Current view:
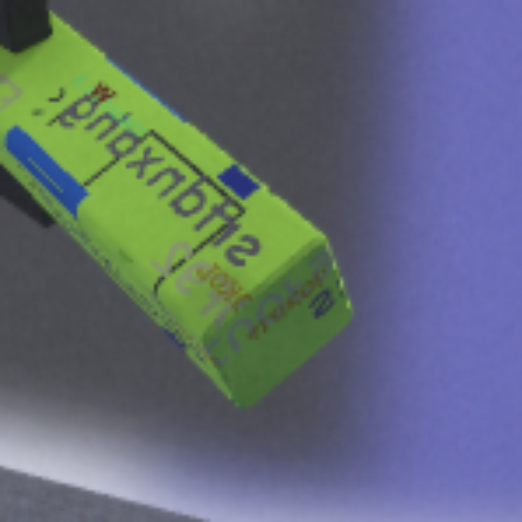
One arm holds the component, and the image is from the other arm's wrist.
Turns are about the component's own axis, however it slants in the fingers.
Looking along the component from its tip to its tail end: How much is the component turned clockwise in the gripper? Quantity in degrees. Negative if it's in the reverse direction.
-19

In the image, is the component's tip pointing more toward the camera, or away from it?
Toward

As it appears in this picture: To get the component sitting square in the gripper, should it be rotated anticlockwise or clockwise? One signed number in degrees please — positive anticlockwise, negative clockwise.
-19

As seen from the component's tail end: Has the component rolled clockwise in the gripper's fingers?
Yes
